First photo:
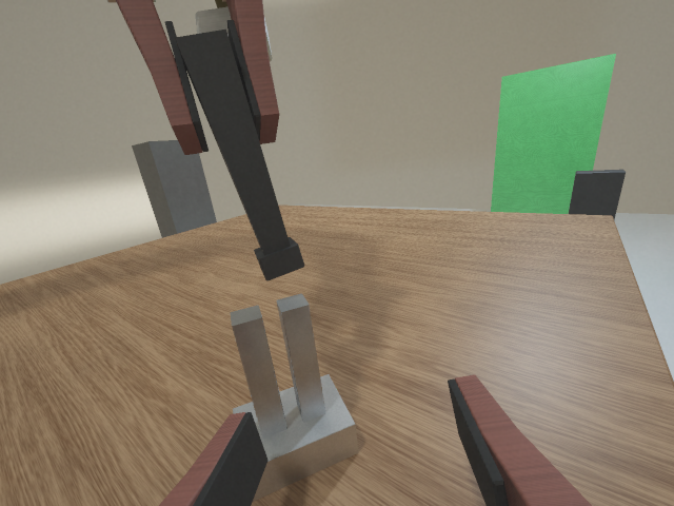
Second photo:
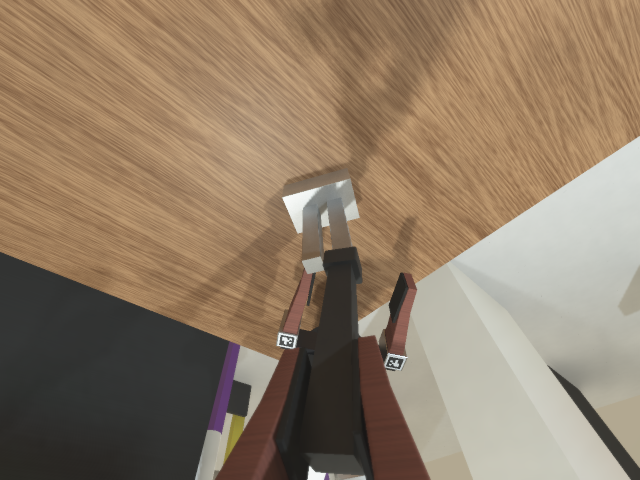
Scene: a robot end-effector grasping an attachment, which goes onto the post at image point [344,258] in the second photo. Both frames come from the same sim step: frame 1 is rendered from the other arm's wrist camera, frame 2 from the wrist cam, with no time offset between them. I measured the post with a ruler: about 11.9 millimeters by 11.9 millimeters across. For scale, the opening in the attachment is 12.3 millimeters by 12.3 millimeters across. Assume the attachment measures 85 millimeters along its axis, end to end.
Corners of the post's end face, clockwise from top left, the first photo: (275, 300), (301, 293), (309, 304), (281, 312)
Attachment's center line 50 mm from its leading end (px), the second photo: (338, 348)
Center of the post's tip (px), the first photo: (292, 302)
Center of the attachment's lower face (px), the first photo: (282, 268)
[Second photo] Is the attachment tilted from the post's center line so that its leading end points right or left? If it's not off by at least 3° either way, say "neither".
Right
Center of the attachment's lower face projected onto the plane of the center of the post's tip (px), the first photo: (287, 292)
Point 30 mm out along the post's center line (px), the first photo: (279, 234)
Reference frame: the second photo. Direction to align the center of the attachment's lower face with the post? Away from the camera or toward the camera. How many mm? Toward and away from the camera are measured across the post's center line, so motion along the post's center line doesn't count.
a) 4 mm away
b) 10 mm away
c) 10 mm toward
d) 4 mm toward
b
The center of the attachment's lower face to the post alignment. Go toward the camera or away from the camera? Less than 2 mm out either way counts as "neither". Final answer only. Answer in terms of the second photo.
Away
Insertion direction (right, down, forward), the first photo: [0.11, 0.93, 0.36]
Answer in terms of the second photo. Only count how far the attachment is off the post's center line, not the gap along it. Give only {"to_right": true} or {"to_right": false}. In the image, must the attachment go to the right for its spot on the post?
{"to_right": true}
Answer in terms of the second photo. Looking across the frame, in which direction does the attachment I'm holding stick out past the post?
To the left.
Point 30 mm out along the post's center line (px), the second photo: (351, 298)
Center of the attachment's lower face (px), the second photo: (343, 260)
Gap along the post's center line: 12 mm
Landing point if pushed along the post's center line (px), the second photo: (341, 245)
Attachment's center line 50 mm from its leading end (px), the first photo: (240, 151)
